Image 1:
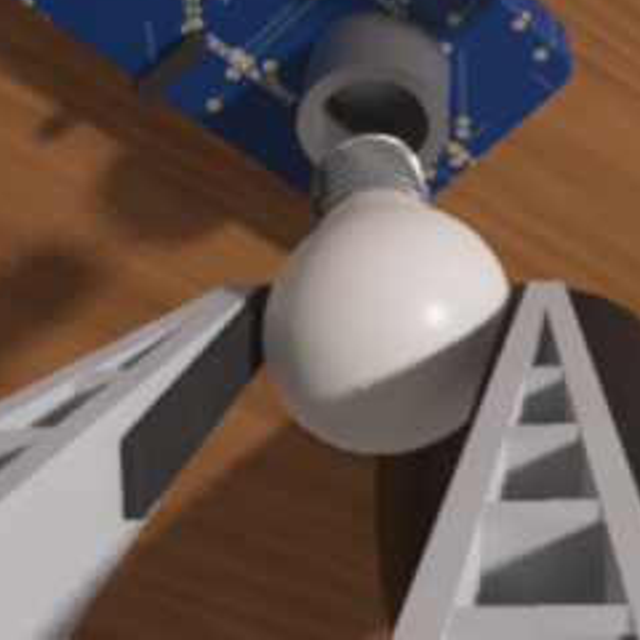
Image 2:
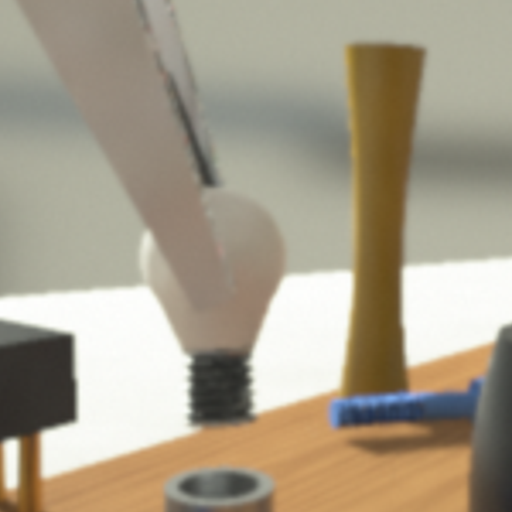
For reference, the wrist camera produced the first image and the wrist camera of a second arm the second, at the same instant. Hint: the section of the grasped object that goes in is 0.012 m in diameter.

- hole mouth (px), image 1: [373, 126]
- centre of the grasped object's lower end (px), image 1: [367, 177]
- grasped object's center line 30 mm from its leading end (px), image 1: [395, 355]
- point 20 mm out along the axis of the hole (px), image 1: [361, 233]
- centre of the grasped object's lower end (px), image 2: [220, 423]
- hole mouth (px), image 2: [219, 484]
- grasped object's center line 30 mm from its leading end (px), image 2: [214, 232]
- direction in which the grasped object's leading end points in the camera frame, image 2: [0.04, 1.00, -0.01]
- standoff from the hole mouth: 10 mm
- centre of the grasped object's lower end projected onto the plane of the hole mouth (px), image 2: [220, 484]
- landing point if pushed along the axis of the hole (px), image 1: [372, 127]
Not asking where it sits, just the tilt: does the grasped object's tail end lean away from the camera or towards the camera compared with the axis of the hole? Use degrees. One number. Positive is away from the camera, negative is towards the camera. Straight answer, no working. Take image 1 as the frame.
-5
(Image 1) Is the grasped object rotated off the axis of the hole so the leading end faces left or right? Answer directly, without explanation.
left
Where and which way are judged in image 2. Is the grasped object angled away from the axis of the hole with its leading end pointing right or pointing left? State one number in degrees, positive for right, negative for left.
3
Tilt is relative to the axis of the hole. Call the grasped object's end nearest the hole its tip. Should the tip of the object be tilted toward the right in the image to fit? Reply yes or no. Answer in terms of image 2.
no
